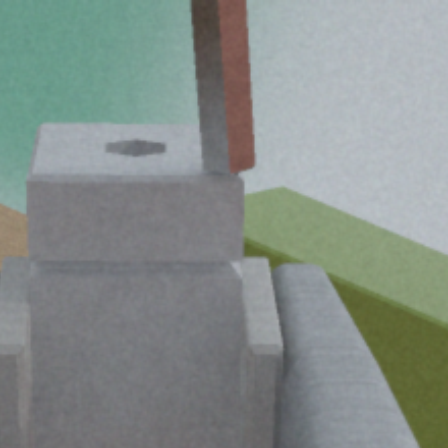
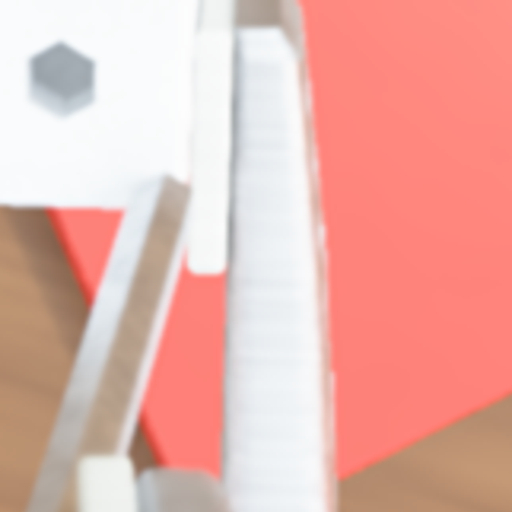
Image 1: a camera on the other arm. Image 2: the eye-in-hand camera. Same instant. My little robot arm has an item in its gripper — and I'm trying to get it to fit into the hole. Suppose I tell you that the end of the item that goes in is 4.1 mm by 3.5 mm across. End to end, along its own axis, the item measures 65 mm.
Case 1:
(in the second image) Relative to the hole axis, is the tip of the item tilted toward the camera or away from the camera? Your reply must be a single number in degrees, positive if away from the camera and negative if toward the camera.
-11
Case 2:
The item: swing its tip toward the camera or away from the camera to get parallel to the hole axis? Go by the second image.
Away
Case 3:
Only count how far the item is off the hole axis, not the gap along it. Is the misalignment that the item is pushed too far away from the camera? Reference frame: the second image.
Yes
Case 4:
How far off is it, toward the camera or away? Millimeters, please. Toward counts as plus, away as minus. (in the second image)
-5.1 mm
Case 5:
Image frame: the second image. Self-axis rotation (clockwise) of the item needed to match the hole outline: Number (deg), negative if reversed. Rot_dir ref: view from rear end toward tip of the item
-1
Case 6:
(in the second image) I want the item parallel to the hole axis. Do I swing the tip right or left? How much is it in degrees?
3° left
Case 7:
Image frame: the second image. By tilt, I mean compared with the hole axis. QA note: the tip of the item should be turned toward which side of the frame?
Left
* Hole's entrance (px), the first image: (135, 147)
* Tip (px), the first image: (229, 164)
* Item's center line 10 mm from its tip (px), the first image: (219, 20)
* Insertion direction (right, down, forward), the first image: [-0.02, 0.91, 0.42]
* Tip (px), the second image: (165, 198)
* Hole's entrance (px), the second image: (60, 80)
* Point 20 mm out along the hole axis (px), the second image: (28, 181)
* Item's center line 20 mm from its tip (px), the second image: (111, 371)
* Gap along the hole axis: 0.6 mm
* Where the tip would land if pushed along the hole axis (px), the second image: (165, 195)
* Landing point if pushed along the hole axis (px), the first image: (228, 173)
